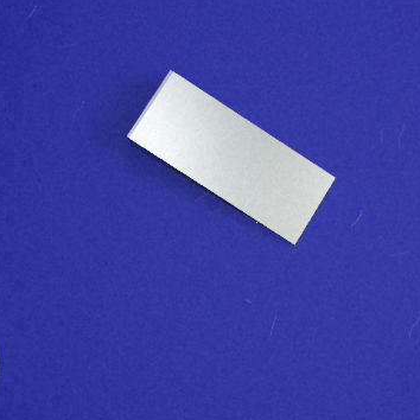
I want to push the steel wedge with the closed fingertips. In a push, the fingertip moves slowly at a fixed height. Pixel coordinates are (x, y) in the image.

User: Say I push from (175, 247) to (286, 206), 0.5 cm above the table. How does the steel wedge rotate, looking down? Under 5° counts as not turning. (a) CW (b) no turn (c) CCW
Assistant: c
